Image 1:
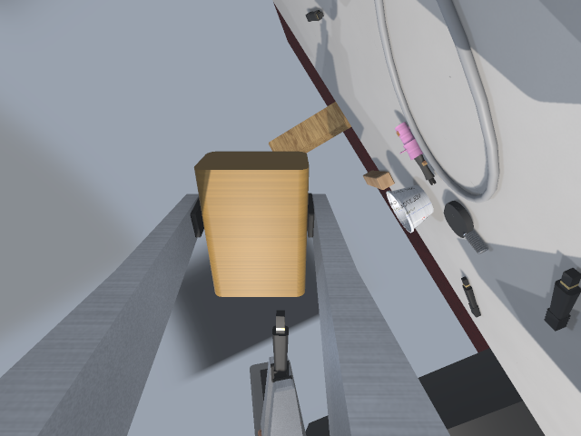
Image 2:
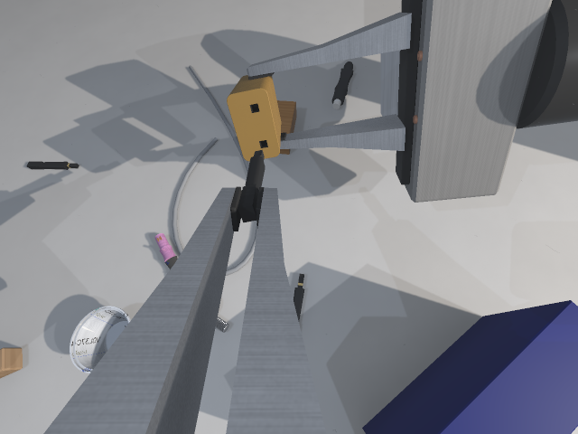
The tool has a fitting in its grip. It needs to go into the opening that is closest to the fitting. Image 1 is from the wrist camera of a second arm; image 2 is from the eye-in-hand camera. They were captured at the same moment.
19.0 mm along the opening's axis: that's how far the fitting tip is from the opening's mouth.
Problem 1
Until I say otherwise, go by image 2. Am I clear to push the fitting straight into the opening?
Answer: Not yet. Turn the fitting 2° clockwise, as seen from its tail end. Shift the fitting 1.2 mm right and 1.7 mm away from the camera. Then slide it straight in.
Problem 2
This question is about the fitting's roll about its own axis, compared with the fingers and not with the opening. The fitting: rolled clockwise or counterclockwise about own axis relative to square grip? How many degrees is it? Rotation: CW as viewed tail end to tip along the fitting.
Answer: Unclear from this view: somewhere between 10° clockwise and 24° counterclockwise. A closer look or another angle would help.
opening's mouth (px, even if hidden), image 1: [284, 283]
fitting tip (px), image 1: [280, 313]
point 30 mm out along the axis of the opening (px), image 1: [284, 329]
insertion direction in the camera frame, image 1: [0.00, -0.88, -0.48]
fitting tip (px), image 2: [259, 154]
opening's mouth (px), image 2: [263, 144]
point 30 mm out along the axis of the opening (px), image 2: [259, 166]
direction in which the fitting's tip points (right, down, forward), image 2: [-0.01, -0.57, 0.82]
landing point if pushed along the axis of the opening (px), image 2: [262, 140]
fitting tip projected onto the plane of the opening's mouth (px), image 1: [279, 282]
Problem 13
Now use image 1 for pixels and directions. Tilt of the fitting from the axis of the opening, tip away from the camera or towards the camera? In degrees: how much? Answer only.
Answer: 0°
